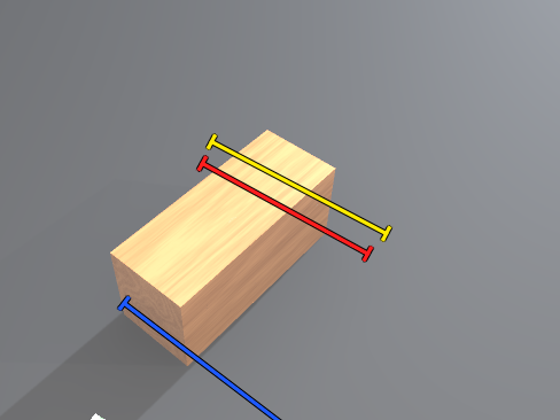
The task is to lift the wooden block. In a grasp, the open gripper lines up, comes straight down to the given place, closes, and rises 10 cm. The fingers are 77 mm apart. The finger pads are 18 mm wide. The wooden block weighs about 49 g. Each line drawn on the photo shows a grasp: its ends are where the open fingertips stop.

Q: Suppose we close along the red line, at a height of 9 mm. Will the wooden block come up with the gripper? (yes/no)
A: yes
